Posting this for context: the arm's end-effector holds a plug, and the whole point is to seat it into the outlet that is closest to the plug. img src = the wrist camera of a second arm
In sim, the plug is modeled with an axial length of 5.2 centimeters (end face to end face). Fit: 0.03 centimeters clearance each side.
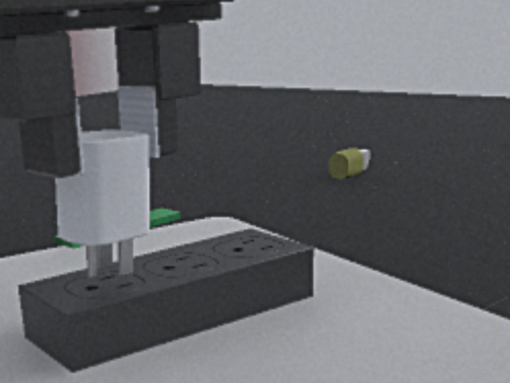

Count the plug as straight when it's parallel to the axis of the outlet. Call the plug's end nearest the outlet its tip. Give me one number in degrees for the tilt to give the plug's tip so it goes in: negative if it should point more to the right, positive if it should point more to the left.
-3.5°
